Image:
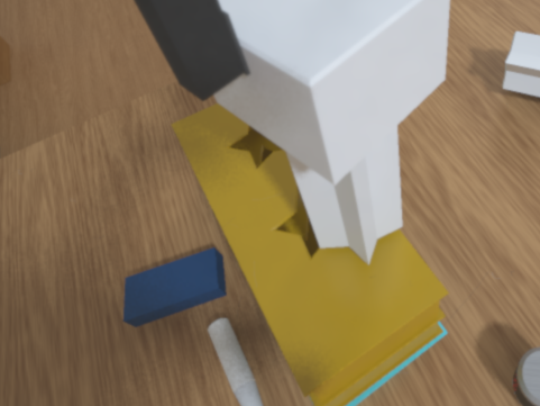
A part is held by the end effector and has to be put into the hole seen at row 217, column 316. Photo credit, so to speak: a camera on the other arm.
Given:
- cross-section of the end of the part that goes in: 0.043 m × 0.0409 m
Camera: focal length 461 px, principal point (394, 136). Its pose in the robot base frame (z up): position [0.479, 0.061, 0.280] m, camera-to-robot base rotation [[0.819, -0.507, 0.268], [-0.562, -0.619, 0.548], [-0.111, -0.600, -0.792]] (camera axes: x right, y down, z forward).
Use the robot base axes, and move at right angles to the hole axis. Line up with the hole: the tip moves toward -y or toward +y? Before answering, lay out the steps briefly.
Move to the right ≈ -20.0 mm, along [0.95, -0.29, -0.08]
Move away from the viewer ≈ 14.2 mm, along [0.29, 0.96, -0.03]
y: -20.0 × -0.29 + 14.2 × 0.96 = 19.4 mm
Final answer: +y
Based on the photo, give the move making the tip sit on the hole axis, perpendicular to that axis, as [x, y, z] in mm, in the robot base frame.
[-15.0, 19.3, 1.3]
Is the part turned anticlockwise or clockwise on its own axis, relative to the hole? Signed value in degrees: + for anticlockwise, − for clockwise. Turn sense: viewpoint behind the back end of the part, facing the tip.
17
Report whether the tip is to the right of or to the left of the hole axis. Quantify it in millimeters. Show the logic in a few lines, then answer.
Tip at (359, 226), hole at (316, 217)
Gap along the axis ≈ 2.6 mm
Pushed straight in, it lands at (359, 229)
Its miss has a component of 38.3 px to the right
Scale that way ≈ 1.91 px/mm
Offset = 38.3 / 1.91 = 20.1 mm
Final answer: right, 20.1 mm
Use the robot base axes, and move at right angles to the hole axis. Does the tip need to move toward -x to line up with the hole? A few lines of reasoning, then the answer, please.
Move to the right ≈ -20.0 mm, along [0.95, -0.29, -0.08]
Move away from the viewer ≈ 14.2 mm, along [0.29, 0.96, -0.03]
x: -20.0 × 0.95 + 14.2 × 0.29 = -14.9 mm
Final answer: yes
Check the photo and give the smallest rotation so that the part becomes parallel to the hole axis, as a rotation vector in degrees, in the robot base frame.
[0, 0, 0]
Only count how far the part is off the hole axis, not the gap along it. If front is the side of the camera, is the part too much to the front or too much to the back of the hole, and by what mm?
Too much to the front, 14.2 mm.
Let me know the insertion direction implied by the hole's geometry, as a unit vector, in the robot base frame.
[-0.09, 0.00, -1.00]
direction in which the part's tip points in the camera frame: [0.04, 0.64, 0.77]
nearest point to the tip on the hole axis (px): (316, 214)
